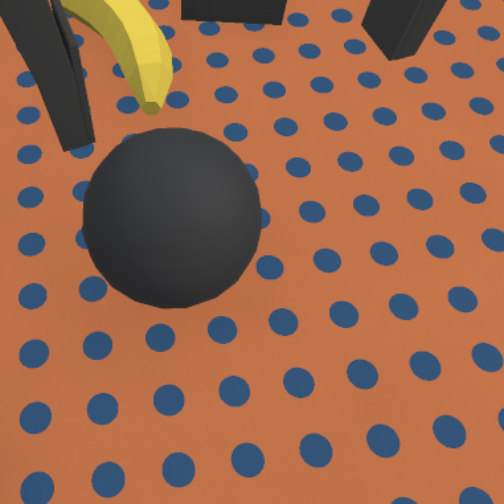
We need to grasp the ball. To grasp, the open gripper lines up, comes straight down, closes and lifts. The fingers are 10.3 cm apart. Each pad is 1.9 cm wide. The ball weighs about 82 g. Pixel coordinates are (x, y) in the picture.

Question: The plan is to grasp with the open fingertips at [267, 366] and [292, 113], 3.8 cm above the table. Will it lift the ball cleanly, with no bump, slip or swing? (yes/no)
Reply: no
